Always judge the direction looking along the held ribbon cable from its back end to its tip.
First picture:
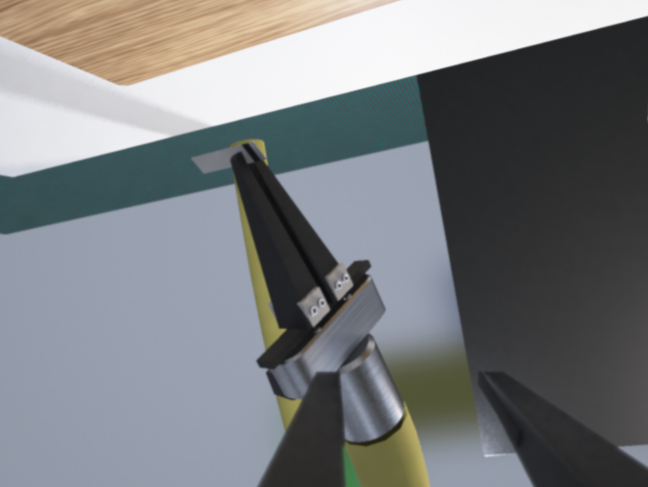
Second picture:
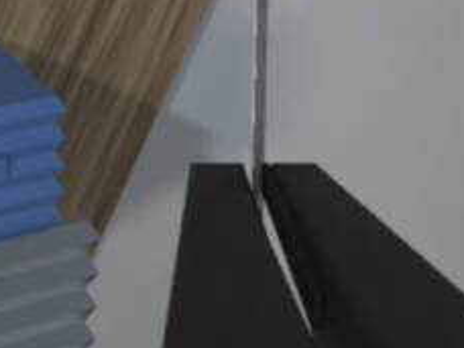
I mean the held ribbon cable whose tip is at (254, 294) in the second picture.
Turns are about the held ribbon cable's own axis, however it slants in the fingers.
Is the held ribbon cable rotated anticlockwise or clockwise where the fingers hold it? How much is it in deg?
clockwise, 16 degrees
